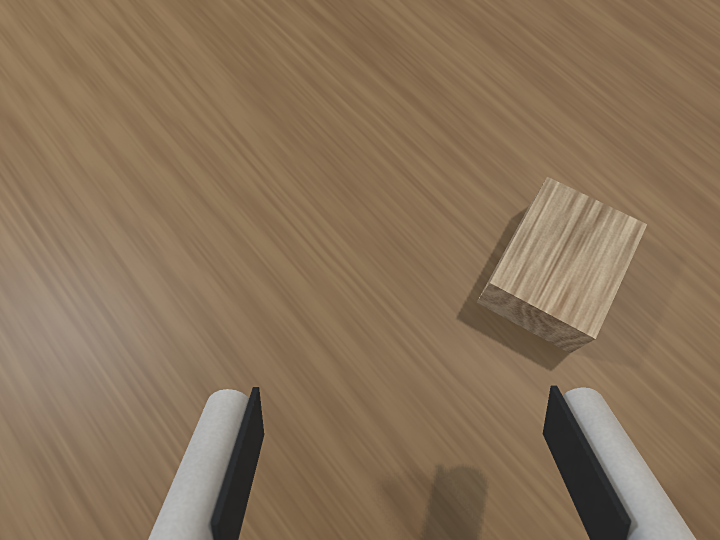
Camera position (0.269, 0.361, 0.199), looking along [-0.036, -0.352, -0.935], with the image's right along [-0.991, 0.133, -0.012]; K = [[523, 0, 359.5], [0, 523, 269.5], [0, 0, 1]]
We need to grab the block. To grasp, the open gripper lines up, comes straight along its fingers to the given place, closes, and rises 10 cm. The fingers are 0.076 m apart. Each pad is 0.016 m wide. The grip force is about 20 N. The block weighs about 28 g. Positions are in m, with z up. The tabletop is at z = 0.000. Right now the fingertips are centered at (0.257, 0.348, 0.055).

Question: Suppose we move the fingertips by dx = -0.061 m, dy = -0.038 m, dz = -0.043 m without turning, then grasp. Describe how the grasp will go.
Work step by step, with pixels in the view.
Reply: Open fingertips: (439, 297) and (642, 295)
Their height above the table: 0.012 m
Way in: clear.
The fingers overlap it by 0.022 m from their tips.
Width at the pads: 0.048 m
Once gripped, the pads press on it about 15° from head-on.
Weight: about 28 g
Center of mass: (558, 264)
The pads can hold that.
Answer: It's held firmly, and lifts cleanly.

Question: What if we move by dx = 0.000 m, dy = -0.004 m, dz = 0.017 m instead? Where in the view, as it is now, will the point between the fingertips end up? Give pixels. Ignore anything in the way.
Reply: (405, 386)

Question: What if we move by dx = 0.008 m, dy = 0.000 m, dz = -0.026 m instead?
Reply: (371, 422)
